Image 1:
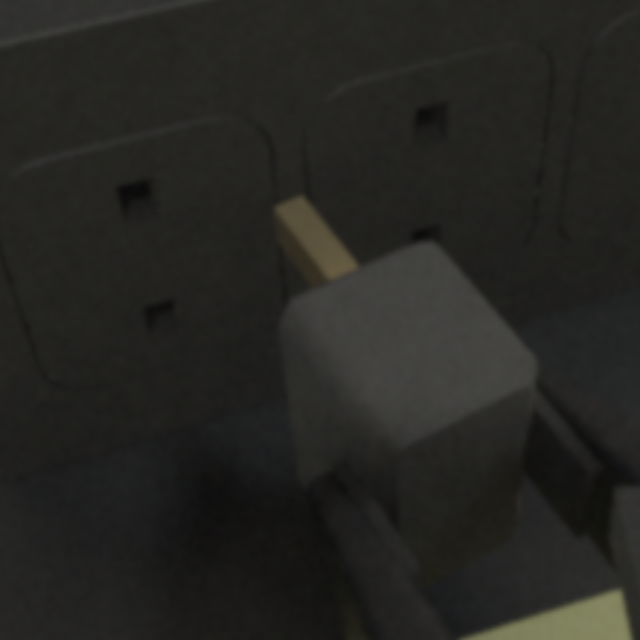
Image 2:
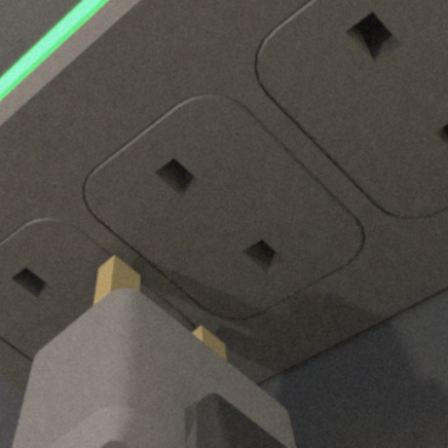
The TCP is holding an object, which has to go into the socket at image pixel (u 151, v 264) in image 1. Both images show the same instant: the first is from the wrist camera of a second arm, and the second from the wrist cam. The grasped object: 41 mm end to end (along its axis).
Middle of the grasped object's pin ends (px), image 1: (294, 274)
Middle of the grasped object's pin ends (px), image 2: (163, 305)
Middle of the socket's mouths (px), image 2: (74, 316)
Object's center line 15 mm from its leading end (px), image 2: (163, 371)
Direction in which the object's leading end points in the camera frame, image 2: [-0.01, -0.35, 0.94]
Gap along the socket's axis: 2.5 mm
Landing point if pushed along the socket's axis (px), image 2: (165, 294)
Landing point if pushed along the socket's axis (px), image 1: (288, 262)
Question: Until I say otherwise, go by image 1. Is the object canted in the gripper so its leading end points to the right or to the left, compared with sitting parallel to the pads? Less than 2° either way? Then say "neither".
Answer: neither
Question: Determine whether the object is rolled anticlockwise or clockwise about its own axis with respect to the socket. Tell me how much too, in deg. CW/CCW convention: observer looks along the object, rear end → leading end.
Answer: 1° anticlockwise
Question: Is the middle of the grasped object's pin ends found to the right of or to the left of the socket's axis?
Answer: Right
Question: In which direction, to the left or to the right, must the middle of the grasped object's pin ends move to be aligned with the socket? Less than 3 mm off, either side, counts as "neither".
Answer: Left
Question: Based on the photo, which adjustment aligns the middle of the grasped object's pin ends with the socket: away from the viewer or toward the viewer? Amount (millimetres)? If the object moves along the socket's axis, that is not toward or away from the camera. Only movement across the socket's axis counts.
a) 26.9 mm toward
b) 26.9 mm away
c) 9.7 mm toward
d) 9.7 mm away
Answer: c
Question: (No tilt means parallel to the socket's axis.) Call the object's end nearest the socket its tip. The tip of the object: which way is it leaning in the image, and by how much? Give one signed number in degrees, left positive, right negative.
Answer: 9°
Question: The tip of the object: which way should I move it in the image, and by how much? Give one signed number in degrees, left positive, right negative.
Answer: -9°
